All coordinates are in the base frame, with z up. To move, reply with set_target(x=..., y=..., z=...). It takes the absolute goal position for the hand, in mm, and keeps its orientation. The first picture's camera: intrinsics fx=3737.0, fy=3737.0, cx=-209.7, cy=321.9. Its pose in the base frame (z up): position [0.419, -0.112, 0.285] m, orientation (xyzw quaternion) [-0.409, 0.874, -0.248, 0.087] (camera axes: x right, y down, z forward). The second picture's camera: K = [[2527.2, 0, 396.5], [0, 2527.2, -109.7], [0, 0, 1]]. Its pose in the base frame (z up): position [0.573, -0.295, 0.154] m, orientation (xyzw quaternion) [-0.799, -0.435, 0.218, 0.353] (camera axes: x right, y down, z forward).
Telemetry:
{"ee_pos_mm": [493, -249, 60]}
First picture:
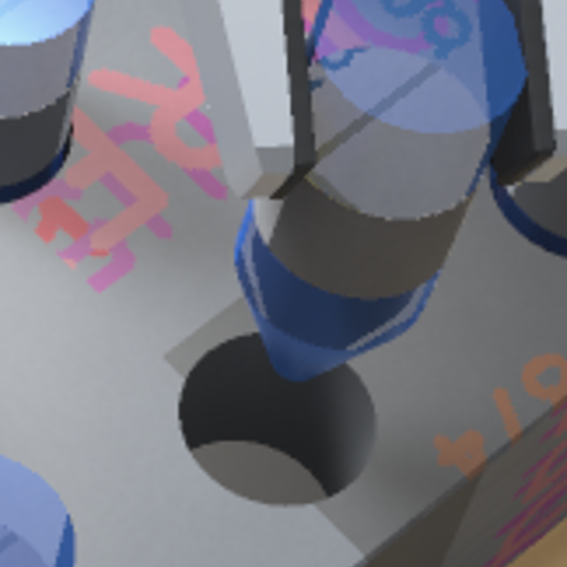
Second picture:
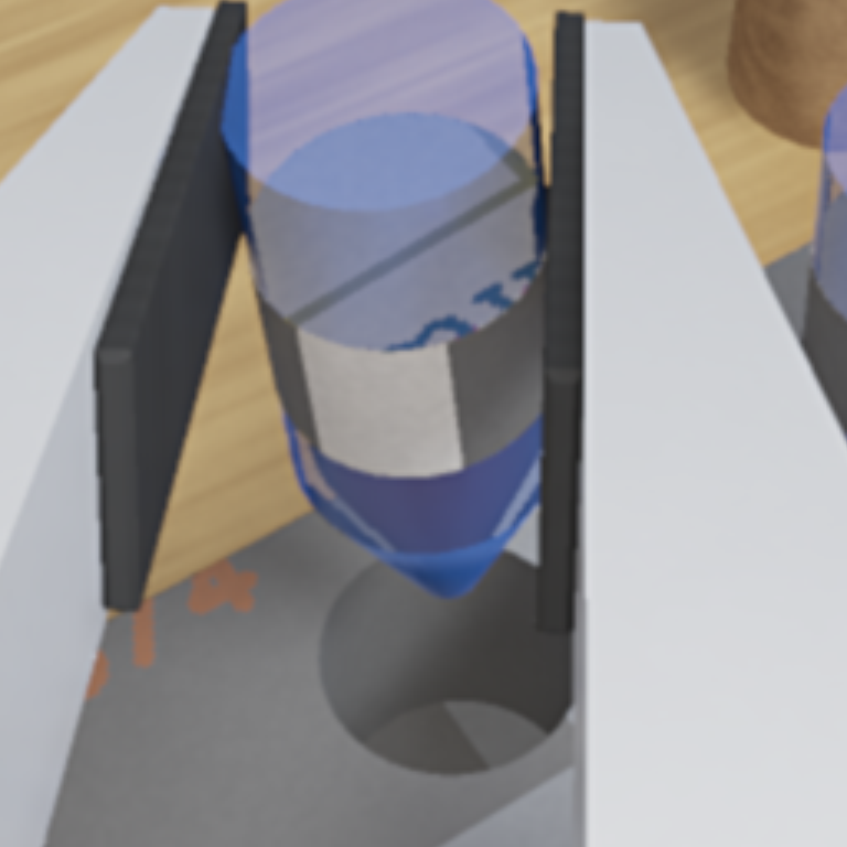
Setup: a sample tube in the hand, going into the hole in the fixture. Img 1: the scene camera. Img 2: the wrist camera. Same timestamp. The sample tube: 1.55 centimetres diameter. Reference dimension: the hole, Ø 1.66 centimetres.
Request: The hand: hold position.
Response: set_target(x=493, y=-249, z=60)
